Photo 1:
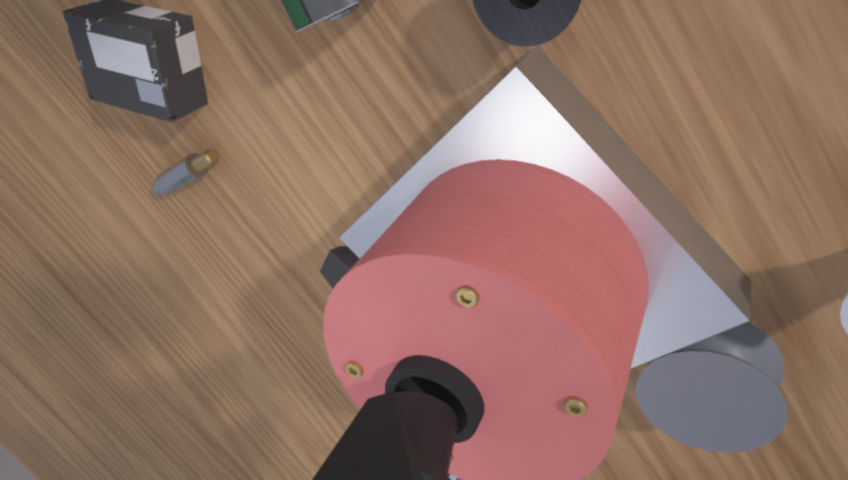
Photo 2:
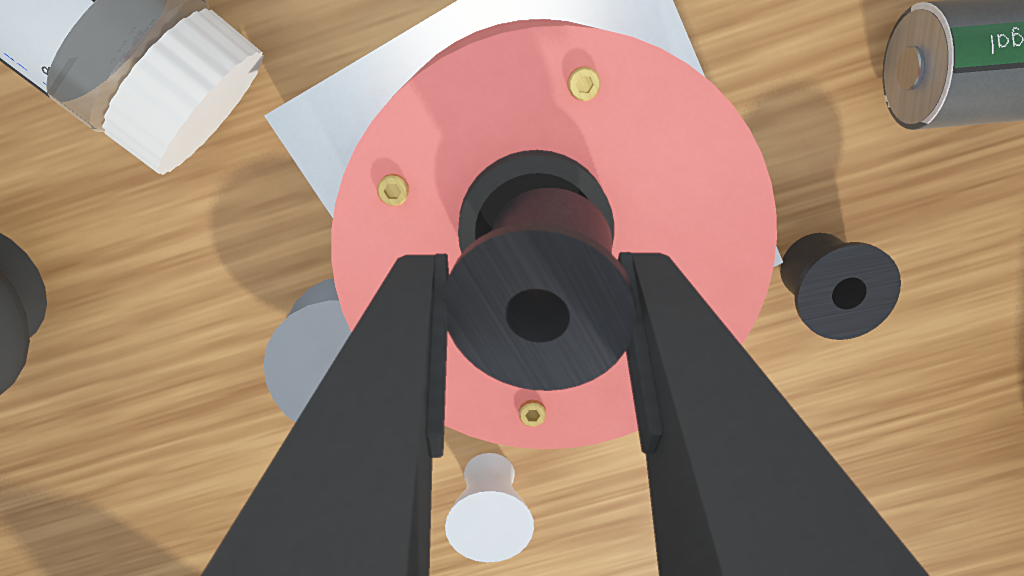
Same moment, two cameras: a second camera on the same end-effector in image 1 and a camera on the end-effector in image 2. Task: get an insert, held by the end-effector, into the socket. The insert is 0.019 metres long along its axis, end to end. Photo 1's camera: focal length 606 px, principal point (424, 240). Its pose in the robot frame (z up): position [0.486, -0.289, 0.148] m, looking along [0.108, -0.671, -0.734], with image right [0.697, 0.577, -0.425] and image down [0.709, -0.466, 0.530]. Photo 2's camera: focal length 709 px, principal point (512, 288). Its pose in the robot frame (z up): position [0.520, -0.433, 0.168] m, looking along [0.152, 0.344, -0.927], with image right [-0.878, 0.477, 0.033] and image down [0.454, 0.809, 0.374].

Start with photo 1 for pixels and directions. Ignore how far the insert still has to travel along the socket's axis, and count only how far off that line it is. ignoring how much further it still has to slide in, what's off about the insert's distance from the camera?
it's too close

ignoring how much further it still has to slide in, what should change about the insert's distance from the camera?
make it farther

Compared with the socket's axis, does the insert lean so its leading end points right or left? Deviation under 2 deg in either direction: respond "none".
left

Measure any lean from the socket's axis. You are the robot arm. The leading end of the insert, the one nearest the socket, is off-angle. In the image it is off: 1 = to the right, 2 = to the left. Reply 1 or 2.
2

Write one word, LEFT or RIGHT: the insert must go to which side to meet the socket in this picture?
RIGHT

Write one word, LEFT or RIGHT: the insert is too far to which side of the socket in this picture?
LEFT

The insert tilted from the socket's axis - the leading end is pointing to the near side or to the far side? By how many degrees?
1 deg to the near side
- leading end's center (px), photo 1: (419, 415)
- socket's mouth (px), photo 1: (429, 406)
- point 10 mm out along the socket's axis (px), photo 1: (410, 440)
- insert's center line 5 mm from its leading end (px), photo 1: (414, 434)
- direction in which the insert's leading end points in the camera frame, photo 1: [0.21, -0.64, 0.74]
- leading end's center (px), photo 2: (551, 243)
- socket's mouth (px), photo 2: (536, 234)
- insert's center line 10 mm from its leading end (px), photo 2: (544, 279)
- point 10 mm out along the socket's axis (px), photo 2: (541, 256)
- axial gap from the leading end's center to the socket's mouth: 4.4 mm
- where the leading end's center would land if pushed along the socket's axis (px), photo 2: (548, 234)
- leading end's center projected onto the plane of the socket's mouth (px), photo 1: (427, 401)

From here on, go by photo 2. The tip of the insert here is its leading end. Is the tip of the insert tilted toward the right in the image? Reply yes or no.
yes

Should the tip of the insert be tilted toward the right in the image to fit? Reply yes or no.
no
